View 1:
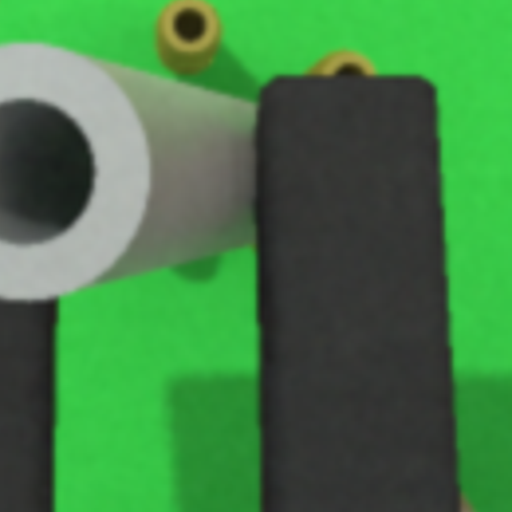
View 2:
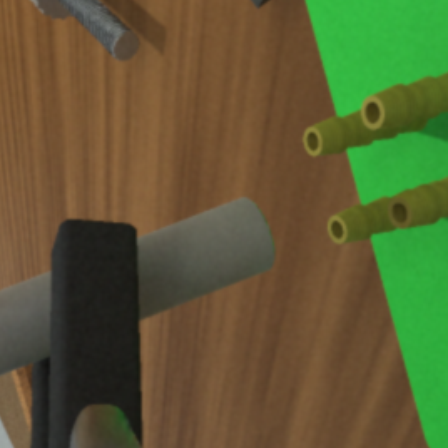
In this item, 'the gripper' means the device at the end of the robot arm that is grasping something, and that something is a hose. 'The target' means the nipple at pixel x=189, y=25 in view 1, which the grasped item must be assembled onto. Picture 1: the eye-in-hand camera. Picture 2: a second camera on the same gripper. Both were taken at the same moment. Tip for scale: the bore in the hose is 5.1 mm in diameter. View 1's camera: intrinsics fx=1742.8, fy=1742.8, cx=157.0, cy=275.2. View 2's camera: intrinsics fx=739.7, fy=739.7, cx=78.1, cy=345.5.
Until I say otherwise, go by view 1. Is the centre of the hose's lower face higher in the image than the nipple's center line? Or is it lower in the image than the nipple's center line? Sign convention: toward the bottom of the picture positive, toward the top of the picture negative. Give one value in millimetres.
+10
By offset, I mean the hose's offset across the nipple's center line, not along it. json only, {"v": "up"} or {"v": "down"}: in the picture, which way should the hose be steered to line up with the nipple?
{"v": "up"}
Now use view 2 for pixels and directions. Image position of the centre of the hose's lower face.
(257,233)
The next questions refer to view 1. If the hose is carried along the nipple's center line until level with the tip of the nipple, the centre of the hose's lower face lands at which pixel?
(221,176)
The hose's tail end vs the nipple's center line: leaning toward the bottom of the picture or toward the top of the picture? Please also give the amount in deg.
down, 0.4°
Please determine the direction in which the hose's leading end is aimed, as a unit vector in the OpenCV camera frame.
[0.20, -0.06, 0.98]
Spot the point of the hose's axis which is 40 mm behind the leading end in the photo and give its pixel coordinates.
(62,172)
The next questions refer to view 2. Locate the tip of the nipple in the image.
(312,141)
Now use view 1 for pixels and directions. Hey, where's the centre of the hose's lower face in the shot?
(230,174)
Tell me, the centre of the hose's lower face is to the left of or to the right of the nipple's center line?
right
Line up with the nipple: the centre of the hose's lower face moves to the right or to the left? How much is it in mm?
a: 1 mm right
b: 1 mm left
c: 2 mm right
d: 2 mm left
d
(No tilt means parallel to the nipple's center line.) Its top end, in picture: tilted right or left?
left
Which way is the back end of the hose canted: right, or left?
It's canted left.
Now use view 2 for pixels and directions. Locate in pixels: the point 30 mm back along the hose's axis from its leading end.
(12,328)
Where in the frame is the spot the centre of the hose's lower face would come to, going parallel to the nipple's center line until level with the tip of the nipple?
(358,202)
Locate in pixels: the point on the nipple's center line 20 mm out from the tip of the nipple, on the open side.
(172,179)
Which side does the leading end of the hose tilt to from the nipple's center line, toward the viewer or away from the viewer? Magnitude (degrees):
toward, 10.4°
